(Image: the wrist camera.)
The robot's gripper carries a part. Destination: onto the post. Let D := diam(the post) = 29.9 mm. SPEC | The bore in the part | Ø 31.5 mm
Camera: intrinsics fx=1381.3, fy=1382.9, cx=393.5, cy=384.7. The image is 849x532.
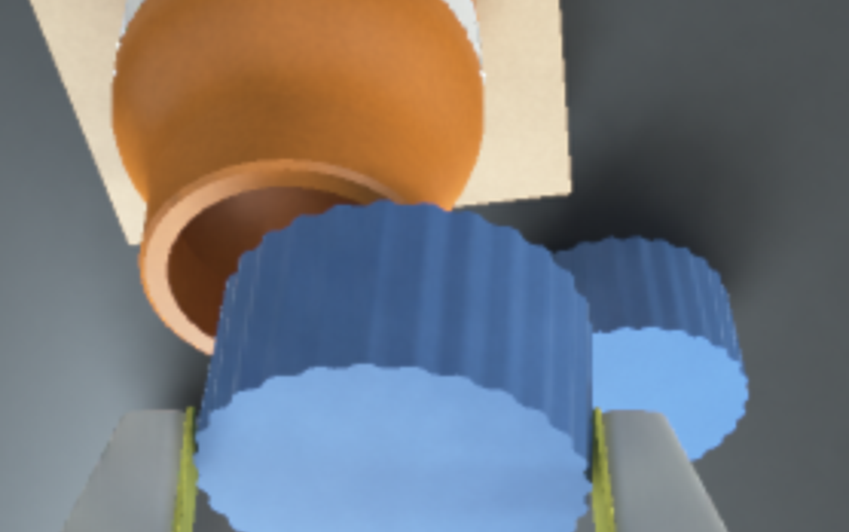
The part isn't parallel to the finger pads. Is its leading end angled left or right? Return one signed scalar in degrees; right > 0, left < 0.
5
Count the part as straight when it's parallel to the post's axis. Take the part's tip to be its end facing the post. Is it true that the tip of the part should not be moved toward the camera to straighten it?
Yes
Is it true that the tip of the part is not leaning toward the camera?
No
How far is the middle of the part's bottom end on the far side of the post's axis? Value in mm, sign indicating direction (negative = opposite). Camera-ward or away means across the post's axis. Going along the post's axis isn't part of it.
3.2
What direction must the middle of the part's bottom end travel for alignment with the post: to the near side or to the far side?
near side
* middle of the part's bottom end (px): (406, 329)
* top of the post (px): (291, 279)
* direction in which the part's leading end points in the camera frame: [0.08, -0.80, 0.59]
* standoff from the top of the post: 3.6 mm
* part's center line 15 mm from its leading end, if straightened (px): (409, 450)
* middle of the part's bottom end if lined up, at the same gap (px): (290, 306)
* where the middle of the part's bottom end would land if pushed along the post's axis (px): (405, 303)
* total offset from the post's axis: 11.8 mm
